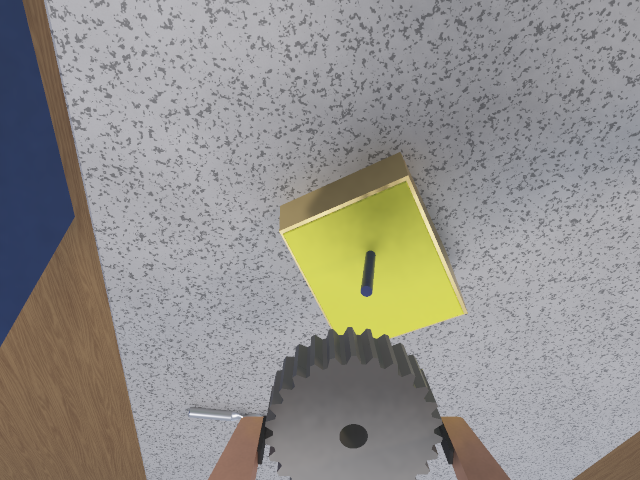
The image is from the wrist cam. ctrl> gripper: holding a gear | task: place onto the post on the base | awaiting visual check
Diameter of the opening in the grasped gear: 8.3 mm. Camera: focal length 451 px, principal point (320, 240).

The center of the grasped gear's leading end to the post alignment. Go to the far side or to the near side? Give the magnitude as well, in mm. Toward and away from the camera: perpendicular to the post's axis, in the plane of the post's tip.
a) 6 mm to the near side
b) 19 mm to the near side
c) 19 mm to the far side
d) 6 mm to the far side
d
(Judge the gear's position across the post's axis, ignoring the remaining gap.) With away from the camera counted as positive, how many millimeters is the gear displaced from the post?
-6 mm
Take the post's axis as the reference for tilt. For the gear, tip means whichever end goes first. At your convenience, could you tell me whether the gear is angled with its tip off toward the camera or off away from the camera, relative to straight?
Away
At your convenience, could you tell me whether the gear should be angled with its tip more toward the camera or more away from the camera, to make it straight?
Toward
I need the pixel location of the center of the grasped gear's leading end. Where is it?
(349, 399)
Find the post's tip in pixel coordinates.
(366, 291)
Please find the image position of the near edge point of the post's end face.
(367, 286)
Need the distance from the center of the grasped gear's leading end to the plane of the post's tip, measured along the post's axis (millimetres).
89
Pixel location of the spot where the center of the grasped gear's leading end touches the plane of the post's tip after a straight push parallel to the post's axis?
(364, 280)
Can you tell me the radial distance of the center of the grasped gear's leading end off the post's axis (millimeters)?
6
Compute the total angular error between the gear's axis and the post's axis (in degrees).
10
